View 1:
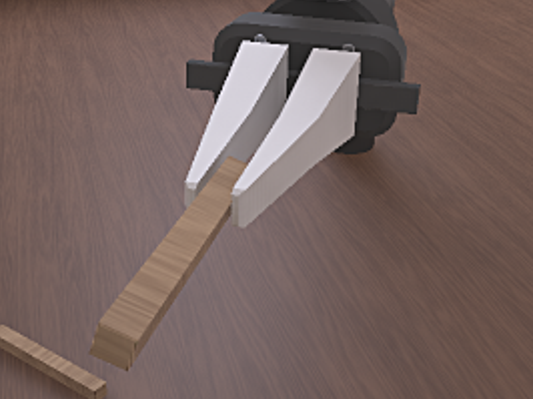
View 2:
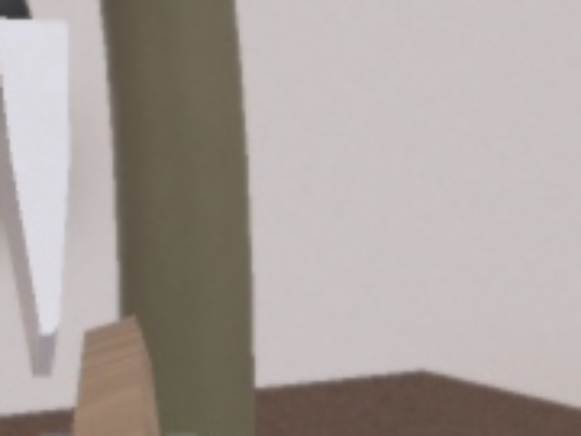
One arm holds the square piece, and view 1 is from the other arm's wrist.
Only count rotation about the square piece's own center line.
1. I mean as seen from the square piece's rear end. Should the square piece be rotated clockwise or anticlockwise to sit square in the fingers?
Clockwise

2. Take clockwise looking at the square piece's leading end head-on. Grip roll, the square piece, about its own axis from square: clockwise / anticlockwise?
Clockwise

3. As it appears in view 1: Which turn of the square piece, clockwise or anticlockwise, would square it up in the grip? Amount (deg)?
Anticlockwise, 17.6 degrees

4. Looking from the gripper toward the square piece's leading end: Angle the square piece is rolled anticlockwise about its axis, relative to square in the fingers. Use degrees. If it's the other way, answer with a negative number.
17.6
